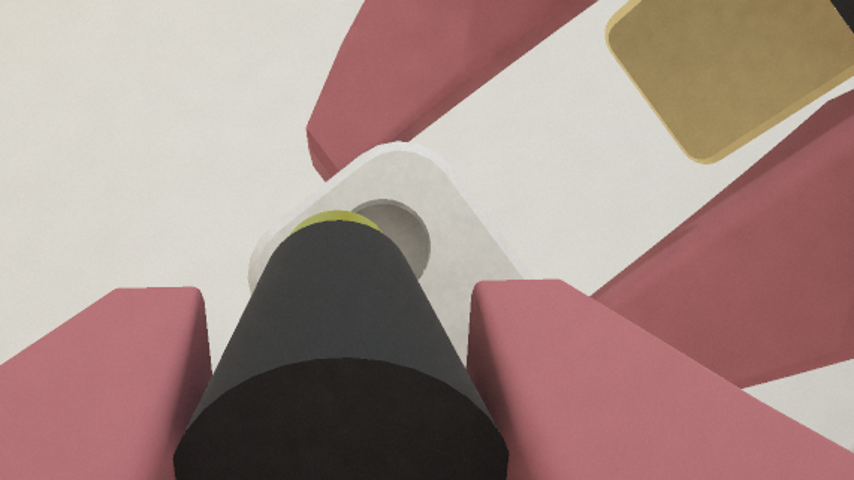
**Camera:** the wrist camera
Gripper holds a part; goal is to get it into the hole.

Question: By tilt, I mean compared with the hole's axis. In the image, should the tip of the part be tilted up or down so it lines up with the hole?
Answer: down
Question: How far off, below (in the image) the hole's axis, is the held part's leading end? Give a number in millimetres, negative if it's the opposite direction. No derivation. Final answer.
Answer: 1.4
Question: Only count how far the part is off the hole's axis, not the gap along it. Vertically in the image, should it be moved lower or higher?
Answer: Higher
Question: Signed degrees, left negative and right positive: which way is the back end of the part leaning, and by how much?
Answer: +3°
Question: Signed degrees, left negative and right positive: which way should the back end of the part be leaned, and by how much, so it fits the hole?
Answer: -3°
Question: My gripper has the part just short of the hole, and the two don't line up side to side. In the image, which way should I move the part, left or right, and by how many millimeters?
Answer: Right, 3.8 mm
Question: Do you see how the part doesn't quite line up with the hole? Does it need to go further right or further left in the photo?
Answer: It needs to go further right.
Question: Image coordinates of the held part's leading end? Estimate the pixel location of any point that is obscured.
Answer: (336, 258)
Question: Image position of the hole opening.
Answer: (382, 248)
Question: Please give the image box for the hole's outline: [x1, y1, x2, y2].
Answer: [333, 198, 430, 296]
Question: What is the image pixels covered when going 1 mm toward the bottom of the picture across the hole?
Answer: 10.2
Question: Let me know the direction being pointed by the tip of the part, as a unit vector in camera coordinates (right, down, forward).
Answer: [0.00, -0.58, 0.81]
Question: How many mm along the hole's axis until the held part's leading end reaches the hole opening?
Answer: Unclear when looking along the axis: roughly 10 to 21 mm. A look from the side would settle it.
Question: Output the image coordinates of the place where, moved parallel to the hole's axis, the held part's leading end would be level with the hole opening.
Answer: (343, 262)
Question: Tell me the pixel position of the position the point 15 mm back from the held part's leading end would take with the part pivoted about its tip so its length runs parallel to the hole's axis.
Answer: (325, 251)
